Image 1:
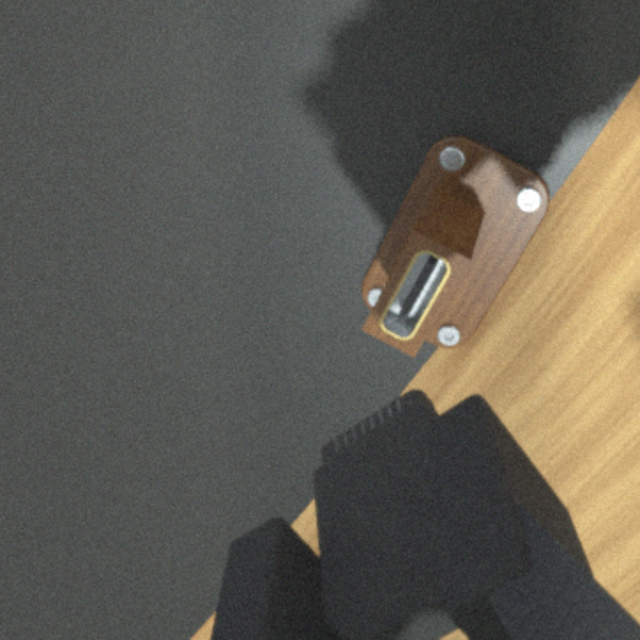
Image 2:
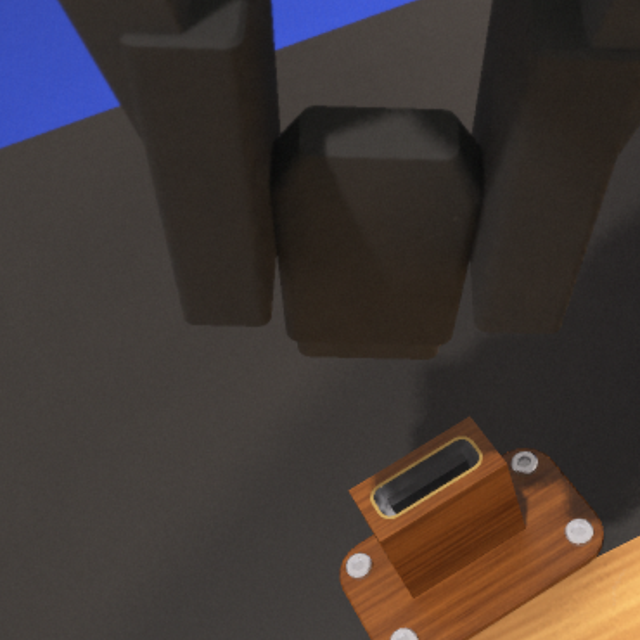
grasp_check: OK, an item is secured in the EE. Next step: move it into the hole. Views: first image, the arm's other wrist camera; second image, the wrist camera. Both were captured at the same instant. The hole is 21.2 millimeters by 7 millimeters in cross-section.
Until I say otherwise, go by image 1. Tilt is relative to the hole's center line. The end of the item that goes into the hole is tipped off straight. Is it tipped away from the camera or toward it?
away
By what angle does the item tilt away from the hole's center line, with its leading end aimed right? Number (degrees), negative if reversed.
-19
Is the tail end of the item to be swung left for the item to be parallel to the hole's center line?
Yes
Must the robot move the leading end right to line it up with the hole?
No
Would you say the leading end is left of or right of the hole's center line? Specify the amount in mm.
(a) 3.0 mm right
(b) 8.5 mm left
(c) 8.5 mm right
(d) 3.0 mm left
a
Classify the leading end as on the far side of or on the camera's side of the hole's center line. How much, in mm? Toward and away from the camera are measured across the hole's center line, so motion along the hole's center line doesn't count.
0.5 mm to the far side
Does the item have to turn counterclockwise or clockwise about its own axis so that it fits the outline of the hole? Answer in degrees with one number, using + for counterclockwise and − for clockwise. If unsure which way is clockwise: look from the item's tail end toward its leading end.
30
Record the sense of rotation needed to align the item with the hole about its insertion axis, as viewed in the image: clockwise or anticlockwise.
anticlockwise
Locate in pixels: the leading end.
[377, 429]
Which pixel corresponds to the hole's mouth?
[414, 296]
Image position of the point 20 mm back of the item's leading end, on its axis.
[392, 506]
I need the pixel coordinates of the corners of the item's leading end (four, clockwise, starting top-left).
[316, 448], [417, 383], [438, 408], [338, 471]
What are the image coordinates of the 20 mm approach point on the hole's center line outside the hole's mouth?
[394, 343]
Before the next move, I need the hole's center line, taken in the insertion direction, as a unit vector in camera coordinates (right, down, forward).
[0.31, -0.37, 0.88]
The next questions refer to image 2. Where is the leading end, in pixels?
[368, 339]
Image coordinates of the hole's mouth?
[426, 477]
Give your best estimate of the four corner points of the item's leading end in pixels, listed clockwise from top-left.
[298, 317], [438, 321], [439, 360], [296, 357]
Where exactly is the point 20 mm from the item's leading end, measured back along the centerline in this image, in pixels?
[372, 265]
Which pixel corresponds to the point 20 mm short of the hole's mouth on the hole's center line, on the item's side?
[400, 419]
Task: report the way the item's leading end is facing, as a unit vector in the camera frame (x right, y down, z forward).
[-0.03, 0.39, 0.92]
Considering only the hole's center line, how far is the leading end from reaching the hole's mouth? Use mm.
45.6 mm
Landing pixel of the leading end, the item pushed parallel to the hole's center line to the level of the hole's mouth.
[433, 489]
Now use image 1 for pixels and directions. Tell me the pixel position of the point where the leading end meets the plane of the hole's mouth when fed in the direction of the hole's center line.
[426, 303]
